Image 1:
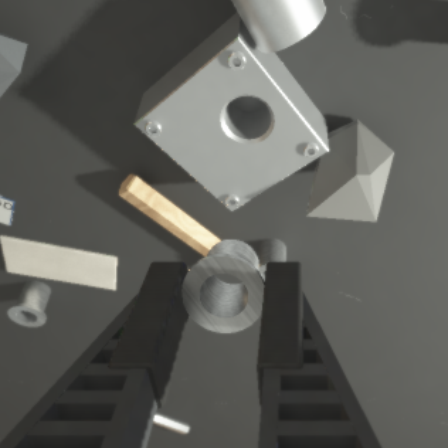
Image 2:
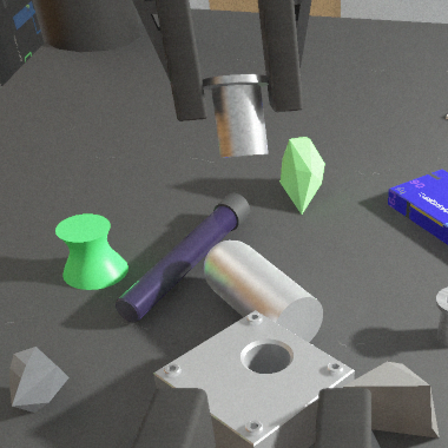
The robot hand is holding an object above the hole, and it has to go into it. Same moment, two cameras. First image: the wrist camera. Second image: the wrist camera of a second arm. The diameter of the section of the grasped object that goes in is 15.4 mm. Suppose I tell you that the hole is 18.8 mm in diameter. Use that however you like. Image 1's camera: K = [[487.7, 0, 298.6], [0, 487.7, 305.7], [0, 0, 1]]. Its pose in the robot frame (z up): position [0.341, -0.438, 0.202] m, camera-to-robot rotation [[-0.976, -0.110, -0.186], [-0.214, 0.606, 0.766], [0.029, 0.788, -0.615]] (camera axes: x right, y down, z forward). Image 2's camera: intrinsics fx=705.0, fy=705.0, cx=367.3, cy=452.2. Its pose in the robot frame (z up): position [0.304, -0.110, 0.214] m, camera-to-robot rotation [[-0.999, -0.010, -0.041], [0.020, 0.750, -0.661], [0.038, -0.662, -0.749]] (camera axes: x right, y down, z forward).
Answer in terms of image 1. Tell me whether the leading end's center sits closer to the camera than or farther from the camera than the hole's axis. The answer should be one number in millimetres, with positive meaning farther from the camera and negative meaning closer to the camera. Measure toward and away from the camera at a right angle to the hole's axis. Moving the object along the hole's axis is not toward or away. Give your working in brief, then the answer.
Image 1: leading end at [232, 264], hole at [247, 120]
Image 2: leading end at [244, 155], hole at [267, 356]
Let g be the gap along the axis, d the offset away from image 1's camera, and s the offset to the right in image 1
s ≈ -1.7 mm
In image 1 it looks 39.2 mm out along the axis: 0.52 g + 0.85 d + 0.01 s = 39.2
In image 2 it looks 64.4 mm out along the axis: 0.76 g - 0.65 d - 0.04 s = 64.4
Solving: g = 81.5 mm, d = -3.7 mm
Answer: -3.7
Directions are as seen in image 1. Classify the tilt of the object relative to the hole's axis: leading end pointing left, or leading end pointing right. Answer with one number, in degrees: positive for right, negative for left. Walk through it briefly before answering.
Leading end at [232, 264]
20 mm back along its center line: [224, 292]
If it were straight, that would be at [228, 321]
The difference has a component of 5.0 px left
At about 3.94 px/mm, that's 5.0 / 3.94 = 1.3 mm
Its tail end leans asin(1.3 / 20) = 4° that way, so its leading end points right
Answer: 4
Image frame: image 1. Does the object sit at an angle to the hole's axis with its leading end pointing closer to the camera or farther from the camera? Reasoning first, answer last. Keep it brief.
If it were straight, the object would be seen about 47° from end-on
It's seen about 21° from end-on
Its tail end leans 47 - 21 = 26° closer to the camera, so its leading end points farther from the camera
Answer: Farther
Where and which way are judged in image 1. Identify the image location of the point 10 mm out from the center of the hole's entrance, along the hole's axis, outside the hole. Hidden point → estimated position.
[246, 134]
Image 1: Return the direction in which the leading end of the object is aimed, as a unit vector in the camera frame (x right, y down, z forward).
[-0.03, -0.43, 0.90]
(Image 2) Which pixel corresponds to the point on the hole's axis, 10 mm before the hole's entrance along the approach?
[265, 336]
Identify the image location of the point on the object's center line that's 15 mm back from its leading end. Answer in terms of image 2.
[238, 104]
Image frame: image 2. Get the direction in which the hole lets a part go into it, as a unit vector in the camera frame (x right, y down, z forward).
[-0.04, 0.66, 0.75]
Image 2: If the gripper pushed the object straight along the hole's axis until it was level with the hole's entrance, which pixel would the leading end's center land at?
[263, 350]
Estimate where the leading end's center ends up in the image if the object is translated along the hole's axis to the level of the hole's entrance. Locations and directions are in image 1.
[244, 111]
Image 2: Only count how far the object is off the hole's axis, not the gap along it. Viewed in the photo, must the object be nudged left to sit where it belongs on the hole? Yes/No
No
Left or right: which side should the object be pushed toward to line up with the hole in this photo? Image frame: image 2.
right
